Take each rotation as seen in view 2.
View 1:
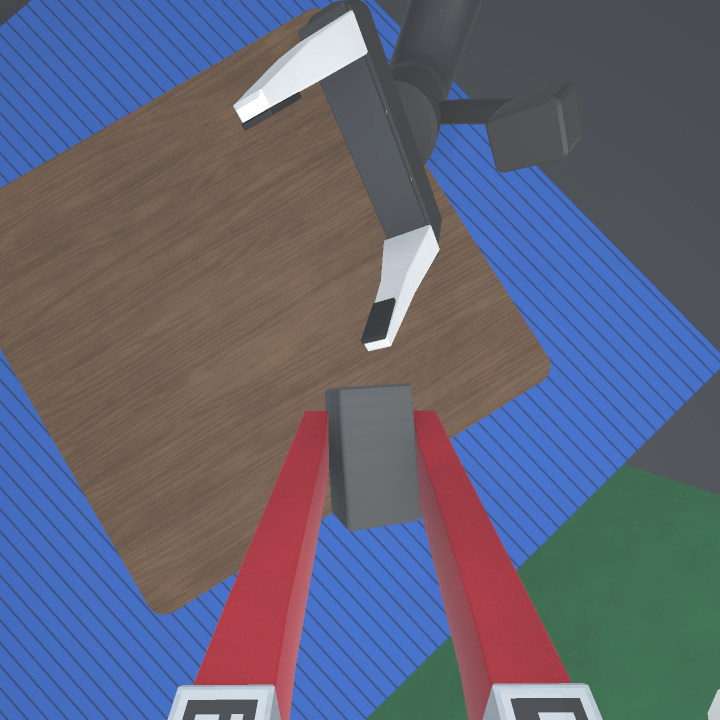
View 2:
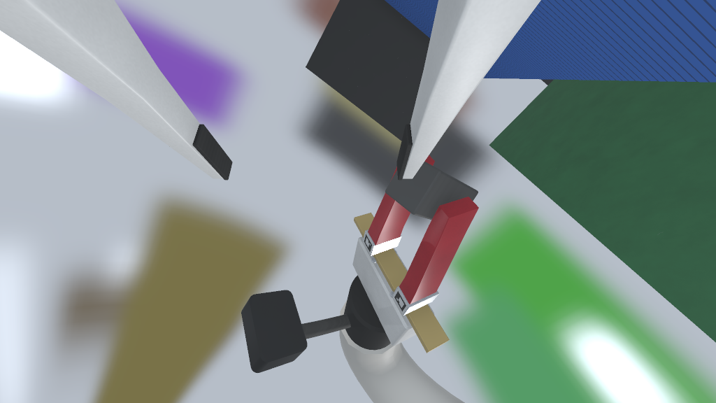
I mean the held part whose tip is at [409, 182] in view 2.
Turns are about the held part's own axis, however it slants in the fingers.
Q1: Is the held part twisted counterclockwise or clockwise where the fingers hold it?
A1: counterclockwise
